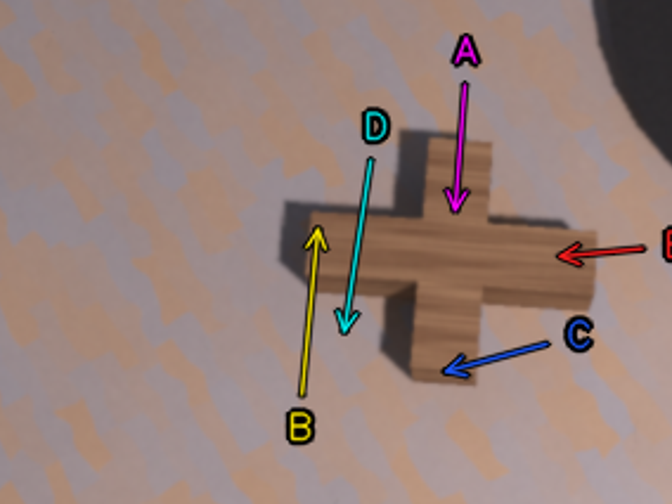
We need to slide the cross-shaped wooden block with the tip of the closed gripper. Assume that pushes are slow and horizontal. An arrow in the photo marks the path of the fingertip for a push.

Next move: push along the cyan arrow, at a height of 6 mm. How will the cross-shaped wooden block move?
It slides, and turns counterclockwise by about 50° (seen from above).
